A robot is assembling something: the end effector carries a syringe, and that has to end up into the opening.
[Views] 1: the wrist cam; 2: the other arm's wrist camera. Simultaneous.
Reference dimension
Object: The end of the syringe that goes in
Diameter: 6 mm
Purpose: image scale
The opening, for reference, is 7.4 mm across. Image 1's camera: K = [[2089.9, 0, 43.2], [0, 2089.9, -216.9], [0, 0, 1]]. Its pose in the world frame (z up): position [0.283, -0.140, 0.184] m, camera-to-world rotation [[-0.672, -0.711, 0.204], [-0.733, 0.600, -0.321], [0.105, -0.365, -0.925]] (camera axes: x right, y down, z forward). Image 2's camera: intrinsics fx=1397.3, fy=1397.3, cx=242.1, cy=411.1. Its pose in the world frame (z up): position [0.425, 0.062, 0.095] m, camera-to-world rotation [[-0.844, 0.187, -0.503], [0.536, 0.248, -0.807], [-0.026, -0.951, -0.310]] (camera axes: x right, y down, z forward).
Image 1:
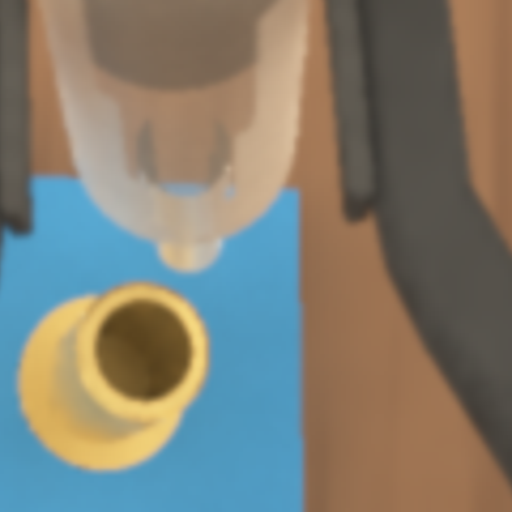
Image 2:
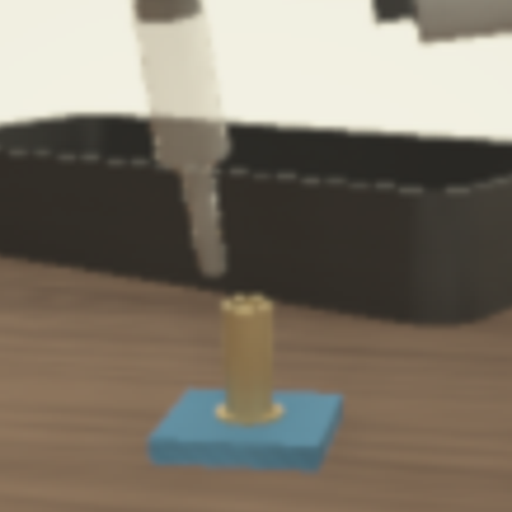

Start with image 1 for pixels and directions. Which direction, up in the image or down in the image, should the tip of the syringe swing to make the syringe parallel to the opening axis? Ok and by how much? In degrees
Up, 5 deg

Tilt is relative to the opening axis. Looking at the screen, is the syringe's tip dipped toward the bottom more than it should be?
Yes

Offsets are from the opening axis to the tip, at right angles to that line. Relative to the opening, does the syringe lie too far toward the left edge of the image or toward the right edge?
It lies too far toward the right edge.

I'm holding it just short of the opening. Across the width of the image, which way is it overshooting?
To the right.

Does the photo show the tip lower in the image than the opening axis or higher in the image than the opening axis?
Higher

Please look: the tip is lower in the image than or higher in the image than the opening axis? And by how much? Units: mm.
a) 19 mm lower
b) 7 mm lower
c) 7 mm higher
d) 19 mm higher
c

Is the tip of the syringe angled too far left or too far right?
Too far right

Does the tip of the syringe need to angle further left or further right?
Further left
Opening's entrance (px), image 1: (143,350)
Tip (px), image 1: (188,238)
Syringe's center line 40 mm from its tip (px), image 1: (177,49)
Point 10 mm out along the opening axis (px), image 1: (165,333)
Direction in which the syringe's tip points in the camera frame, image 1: [0.08, 0.45, 0.89]
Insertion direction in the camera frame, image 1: [-0.11, 0.37, 0.92]
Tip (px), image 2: (213,271)
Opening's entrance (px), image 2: (246,303)
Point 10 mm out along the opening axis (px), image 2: (245,254)
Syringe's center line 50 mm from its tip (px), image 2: (170,21)
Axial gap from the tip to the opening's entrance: 6 mm
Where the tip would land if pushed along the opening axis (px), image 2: (214,300)
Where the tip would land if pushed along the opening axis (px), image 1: (174,251)
